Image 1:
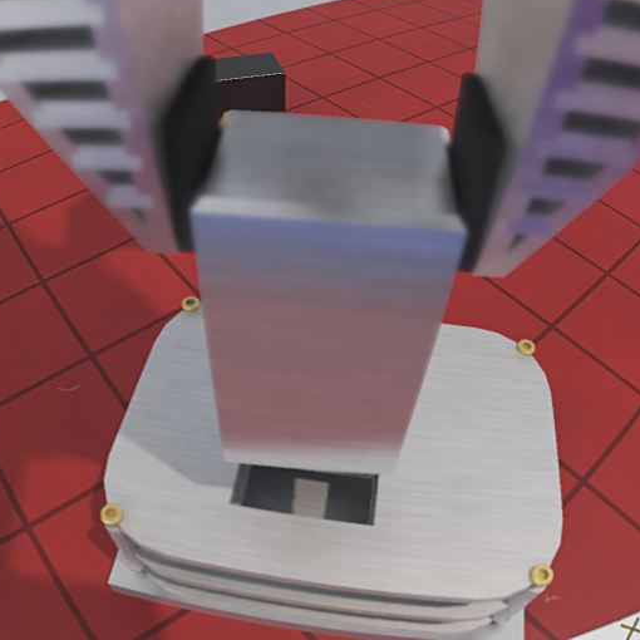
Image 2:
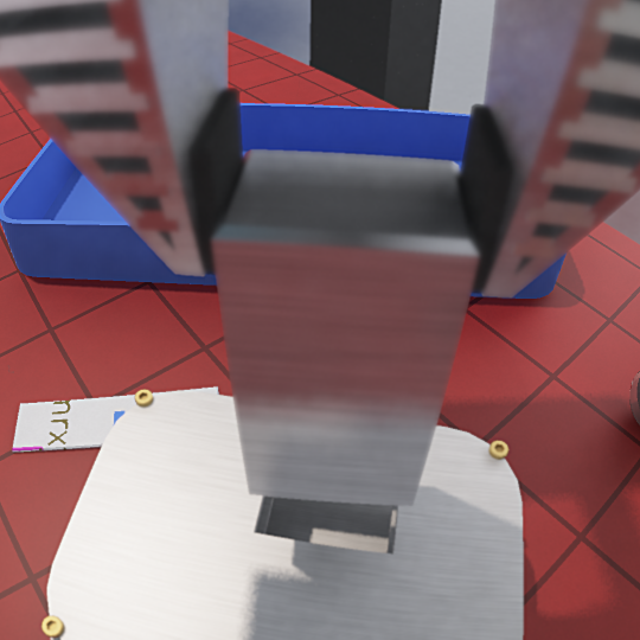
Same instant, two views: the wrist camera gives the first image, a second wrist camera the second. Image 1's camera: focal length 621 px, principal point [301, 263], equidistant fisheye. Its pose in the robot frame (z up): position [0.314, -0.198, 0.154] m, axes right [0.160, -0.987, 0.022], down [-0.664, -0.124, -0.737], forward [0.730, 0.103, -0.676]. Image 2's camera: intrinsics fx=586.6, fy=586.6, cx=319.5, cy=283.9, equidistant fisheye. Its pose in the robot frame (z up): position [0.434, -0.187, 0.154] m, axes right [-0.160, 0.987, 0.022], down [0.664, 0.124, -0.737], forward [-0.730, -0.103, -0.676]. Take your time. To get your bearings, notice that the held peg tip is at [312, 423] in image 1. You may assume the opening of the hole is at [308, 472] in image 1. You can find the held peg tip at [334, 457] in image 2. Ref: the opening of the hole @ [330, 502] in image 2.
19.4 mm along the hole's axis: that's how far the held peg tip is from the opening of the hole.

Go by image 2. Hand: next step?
Turn the held peg 5° clockwise, as seen from its upper end. Then push it straight in.
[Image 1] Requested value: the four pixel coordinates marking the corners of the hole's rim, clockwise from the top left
[249, 422], [382, 441], [373, 526], [228, 503]
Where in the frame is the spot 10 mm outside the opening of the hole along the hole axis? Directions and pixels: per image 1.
[310, 448]
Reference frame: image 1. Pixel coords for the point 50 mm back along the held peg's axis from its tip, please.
[329, 213]
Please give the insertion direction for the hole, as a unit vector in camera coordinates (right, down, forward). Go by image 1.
[-0.02, 0.74, 0.68]
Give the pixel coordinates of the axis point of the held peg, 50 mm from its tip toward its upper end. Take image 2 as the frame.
[346, 245]
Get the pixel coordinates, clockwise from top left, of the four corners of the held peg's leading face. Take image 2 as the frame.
[269, 415], [404, 424], [405, 502], [257, 492]
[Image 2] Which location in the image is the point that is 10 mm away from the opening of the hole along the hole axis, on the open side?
[332, 480]
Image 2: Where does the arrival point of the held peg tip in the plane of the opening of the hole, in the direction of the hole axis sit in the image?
[330, 502]
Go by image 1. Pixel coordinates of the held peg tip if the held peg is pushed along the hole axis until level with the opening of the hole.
[308, 472]
